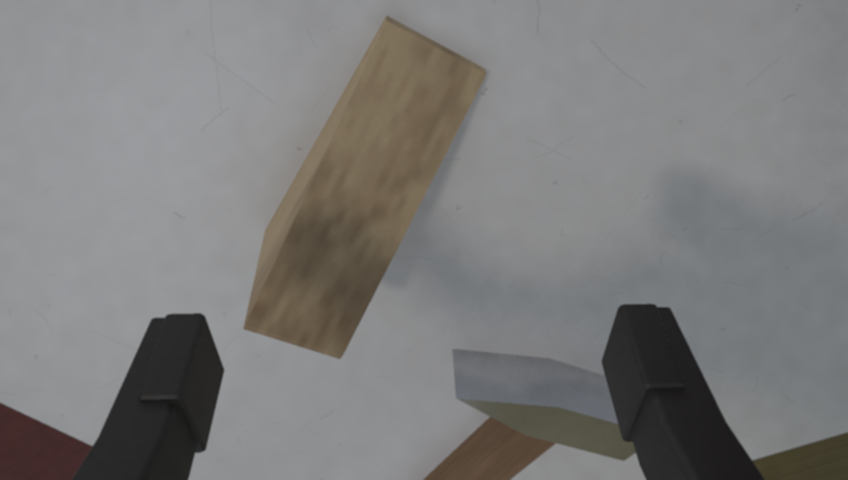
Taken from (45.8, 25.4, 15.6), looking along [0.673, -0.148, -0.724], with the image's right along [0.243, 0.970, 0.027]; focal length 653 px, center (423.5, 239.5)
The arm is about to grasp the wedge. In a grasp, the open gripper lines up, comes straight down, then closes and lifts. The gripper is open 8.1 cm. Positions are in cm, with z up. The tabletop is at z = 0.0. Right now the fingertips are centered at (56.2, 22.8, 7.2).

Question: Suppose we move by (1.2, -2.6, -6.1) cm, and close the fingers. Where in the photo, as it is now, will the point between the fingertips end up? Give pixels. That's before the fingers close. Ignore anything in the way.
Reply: (334, 211)

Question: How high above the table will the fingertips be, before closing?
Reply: 1.2 cm

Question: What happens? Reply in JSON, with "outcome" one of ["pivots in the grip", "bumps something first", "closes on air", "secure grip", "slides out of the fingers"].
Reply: {"outcome": "secure grip"}
